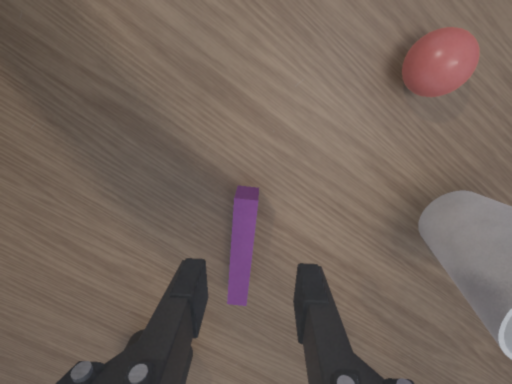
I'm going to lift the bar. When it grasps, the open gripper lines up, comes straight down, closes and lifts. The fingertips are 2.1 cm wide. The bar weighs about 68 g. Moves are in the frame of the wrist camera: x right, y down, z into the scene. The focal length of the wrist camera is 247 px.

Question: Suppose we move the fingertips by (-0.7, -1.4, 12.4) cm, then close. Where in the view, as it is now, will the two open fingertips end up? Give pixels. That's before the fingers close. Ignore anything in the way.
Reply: (225, 219) and (267, 221)

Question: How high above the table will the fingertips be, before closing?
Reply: 1.5 cm

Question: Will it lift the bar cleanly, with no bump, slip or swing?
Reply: Yes

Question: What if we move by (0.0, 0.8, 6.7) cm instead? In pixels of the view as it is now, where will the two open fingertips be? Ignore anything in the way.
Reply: (225, 257) and (280, 259)

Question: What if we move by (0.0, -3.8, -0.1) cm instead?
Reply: (206, 196) and (295, 200)
